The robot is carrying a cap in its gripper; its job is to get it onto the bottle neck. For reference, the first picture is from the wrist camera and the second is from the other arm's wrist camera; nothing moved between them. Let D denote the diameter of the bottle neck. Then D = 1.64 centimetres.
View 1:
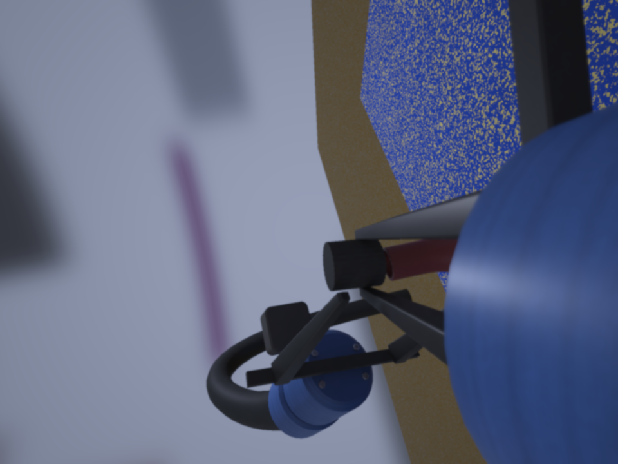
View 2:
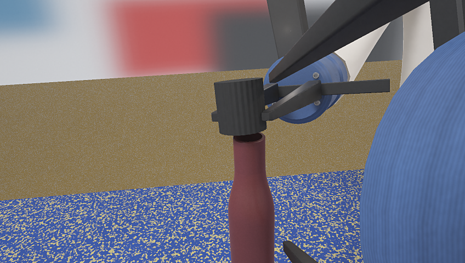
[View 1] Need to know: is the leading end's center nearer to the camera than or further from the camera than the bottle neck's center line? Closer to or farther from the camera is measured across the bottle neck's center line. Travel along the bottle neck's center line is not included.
further
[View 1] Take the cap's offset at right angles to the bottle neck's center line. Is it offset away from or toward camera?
Away
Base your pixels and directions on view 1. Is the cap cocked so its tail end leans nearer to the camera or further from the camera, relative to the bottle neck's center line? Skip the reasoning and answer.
nearer
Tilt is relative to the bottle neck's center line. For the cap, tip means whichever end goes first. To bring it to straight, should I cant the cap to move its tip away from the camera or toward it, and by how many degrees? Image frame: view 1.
Tip toward the camera, 8°
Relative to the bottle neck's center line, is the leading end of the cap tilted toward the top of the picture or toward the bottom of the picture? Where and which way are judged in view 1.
down
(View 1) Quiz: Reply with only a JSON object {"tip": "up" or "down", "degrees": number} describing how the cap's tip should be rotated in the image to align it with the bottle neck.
{"tip": "up", "degrees": 6}
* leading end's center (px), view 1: (376, 261)
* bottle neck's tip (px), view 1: (387, 264)
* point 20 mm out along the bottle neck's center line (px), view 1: (347, 272)
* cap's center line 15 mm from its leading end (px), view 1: (347, 264)
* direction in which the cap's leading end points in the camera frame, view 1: [0.98, -0.08, 0.18]
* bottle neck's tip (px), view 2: (249, 136)
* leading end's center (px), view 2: (243, 129)
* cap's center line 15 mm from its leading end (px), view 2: (240, 99)
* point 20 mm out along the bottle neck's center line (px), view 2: (247, 97)
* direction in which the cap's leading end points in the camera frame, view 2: [0.10, 0.97, 0.22]
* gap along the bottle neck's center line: 4 mm
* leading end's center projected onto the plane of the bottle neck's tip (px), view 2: (243, 137)
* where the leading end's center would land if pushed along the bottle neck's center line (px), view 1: (385, 259)
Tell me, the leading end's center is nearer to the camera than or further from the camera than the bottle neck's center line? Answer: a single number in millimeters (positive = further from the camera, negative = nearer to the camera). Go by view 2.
-2
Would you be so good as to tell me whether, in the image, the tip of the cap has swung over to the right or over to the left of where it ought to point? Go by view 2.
It has swung 3° over to the right.
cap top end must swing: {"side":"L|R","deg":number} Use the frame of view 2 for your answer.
{"side":"R","deg":3}
